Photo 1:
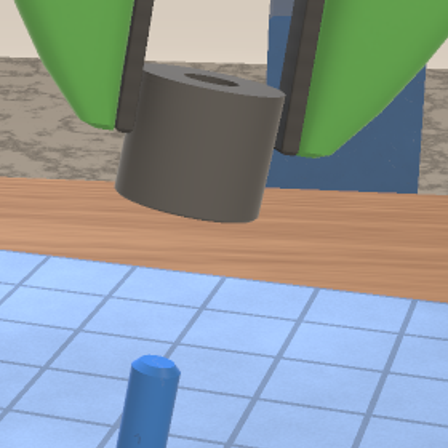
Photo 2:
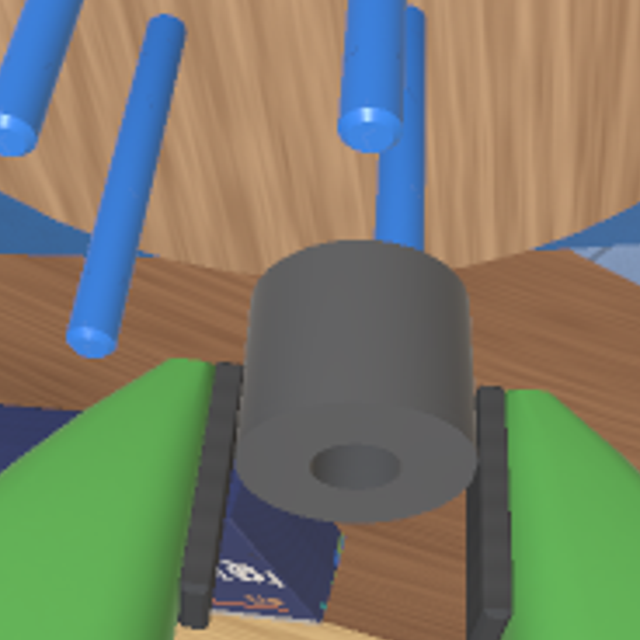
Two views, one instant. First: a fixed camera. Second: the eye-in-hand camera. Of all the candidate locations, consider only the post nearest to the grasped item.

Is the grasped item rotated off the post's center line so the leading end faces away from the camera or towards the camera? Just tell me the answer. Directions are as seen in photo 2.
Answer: Away
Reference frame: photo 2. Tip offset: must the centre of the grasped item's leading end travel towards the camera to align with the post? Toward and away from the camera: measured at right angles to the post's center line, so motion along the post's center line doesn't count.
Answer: No
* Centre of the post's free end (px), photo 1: (157, 361)
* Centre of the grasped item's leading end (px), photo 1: (185, 203)
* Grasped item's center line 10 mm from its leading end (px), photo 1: (201, 128)
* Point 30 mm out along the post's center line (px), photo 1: (199, 143)
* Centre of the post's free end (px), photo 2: (369, 137)
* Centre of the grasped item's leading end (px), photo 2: (359, 308)
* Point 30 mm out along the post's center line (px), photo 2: (353, 393)
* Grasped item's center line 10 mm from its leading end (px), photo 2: (357, 401)
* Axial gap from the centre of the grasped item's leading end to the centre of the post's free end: 22 mm
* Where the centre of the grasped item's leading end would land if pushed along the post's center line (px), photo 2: (370, 130)
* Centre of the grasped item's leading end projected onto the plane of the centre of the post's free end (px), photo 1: (155, 358)
